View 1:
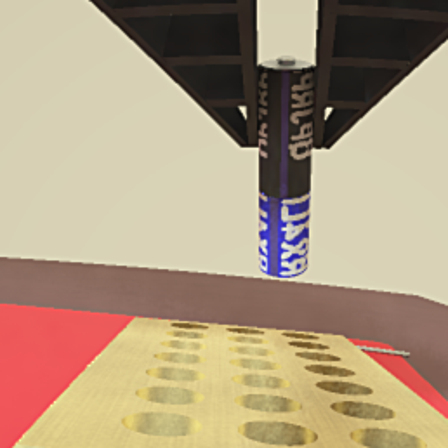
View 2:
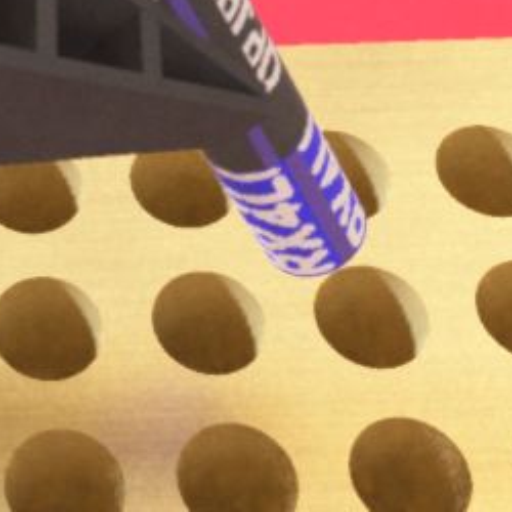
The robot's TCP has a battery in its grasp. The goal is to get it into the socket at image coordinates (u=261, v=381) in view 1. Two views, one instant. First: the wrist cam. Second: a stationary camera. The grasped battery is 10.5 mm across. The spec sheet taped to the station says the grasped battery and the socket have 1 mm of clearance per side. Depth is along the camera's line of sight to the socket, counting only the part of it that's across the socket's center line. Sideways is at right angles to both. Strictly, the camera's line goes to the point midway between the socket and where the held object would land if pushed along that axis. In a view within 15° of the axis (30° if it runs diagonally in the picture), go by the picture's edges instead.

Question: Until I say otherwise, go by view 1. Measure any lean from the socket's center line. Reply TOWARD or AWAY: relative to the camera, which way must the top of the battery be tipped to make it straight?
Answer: AWAY

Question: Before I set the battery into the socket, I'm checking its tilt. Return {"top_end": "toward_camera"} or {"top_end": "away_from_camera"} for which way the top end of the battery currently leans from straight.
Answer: {"top_end": "toward_camera"}

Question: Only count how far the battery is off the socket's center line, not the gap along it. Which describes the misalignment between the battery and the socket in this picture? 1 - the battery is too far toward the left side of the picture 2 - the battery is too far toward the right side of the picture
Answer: 2

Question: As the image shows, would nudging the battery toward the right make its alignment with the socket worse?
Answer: Yes

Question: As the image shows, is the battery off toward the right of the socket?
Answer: Yes

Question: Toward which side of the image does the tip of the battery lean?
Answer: Right

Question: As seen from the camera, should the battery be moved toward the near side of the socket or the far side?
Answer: near

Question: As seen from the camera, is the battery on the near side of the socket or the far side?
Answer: far

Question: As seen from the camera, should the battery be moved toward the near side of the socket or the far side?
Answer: near
